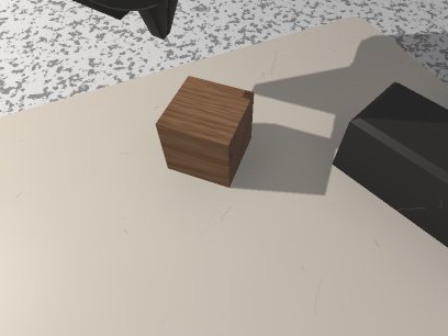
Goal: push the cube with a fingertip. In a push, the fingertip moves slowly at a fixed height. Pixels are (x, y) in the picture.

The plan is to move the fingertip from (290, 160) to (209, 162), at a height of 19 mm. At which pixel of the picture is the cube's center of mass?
(208, 132)

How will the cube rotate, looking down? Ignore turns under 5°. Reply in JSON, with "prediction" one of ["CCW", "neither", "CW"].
{"prediction": "CW"}
